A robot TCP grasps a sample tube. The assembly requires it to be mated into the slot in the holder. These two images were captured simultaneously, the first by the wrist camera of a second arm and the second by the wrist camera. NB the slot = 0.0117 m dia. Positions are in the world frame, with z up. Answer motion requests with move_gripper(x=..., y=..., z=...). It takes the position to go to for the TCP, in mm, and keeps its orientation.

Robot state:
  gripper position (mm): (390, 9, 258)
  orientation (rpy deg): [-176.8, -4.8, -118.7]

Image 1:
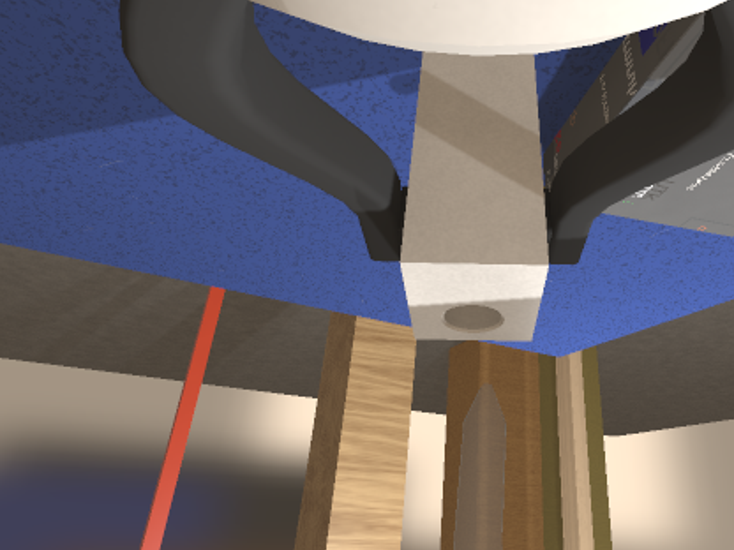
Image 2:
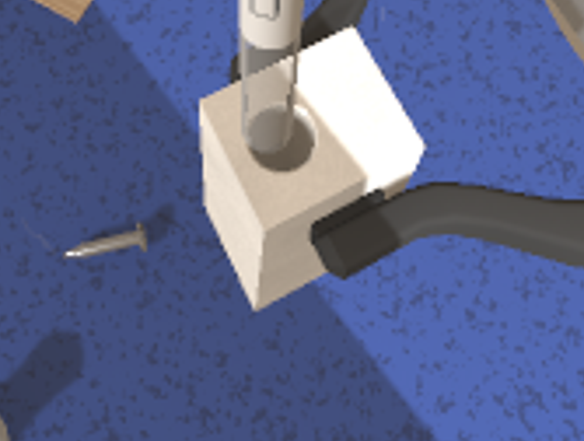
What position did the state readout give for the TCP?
(390, 9, 258)
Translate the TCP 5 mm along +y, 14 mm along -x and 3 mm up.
move_gripper(x=376, y=14, z=261)
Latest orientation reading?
[-176.8, -4.8, -118.7]
